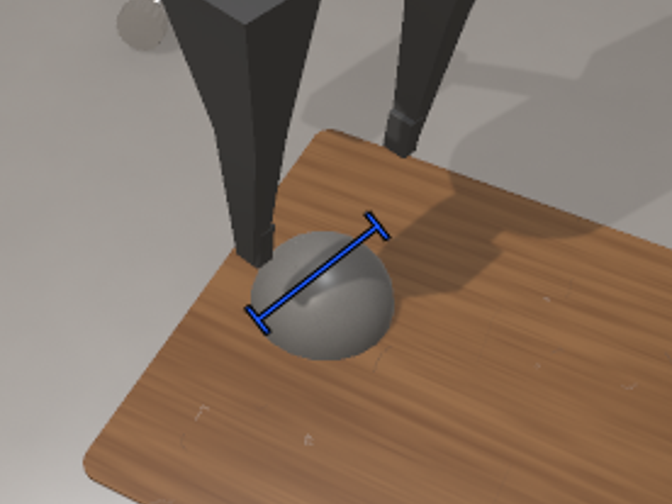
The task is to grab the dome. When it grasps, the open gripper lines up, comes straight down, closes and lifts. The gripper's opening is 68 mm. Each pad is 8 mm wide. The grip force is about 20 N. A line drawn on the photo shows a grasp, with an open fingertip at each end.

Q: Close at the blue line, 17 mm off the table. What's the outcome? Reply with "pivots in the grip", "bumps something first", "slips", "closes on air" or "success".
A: slips
